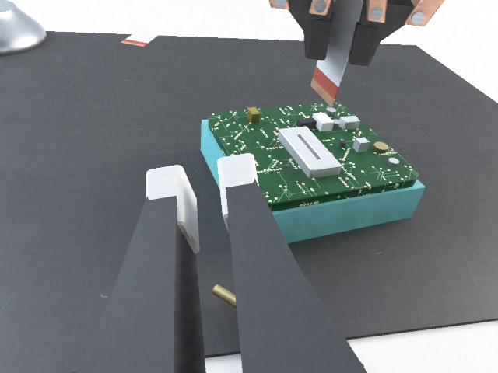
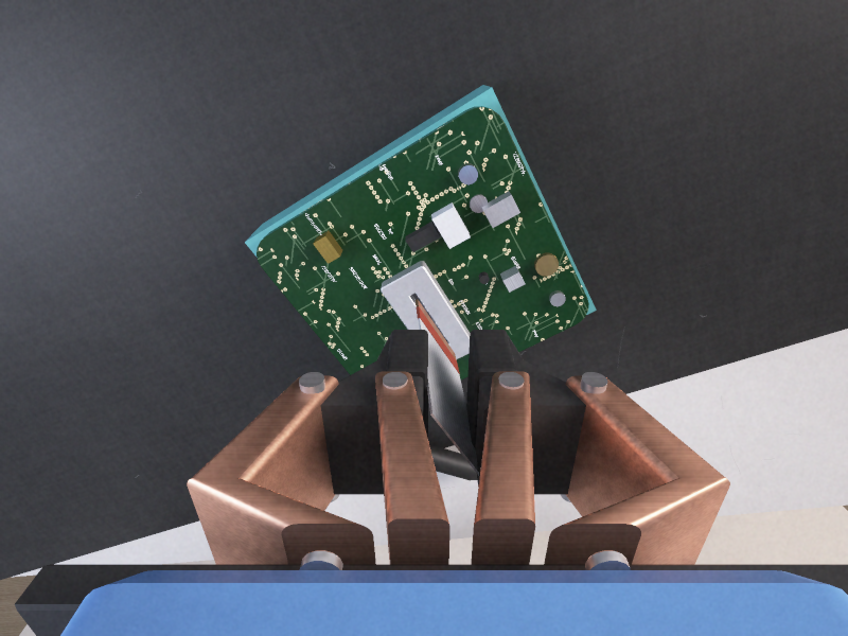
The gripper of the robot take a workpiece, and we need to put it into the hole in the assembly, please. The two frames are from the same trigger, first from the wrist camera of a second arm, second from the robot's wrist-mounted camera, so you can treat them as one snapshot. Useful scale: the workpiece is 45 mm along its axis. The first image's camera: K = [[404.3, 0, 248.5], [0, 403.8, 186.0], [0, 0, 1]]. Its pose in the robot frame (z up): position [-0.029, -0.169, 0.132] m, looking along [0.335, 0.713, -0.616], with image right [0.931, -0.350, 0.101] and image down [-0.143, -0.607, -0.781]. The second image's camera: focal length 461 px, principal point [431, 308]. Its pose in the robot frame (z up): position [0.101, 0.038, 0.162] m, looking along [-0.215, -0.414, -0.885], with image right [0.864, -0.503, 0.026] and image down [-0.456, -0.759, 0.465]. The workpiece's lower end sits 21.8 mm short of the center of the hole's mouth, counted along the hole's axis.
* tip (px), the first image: [321, 96]
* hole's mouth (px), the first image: [308, 146]
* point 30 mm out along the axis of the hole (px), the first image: [322, 88]
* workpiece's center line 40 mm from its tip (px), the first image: [348, 7]
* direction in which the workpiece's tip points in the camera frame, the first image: [-0.16, 0.76, 0.63]
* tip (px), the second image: [435, 327]
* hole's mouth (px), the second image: [430, 321]
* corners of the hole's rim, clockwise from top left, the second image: [409, 296], [415, 293], [449, 344], [444, 346]
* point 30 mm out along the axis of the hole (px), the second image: [432, 375]
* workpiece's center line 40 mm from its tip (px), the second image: [455, 430]
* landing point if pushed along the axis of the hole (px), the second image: [433, 293]
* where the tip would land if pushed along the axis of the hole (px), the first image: [311, 135]

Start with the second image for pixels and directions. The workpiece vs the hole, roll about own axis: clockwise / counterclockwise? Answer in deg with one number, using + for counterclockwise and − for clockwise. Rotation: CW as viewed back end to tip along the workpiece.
0

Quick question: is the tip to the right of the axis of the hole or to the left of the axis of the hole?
right

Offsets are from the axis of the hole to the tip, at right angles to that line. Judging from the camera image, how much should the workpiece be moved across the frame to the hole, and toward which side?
2 mm toward the left

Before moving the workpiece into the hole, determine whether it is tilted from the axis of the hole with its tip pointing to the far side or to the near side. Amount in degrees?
near side, 1°

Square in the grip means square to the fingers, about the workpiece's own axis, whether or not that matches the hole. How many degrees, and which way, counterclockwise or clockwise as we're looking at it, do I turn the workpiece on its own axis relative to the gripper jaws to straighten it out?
30 degrees clockwise

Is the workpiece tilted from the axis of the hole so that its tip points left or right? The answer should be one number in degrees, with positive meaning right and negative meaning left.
-4

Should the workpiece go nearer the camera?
No

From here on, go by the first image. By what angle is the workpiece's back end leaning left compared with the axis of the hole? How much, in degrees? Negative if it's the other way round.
-4

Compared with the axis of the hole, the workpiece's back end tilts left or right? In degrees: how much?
right, 4°
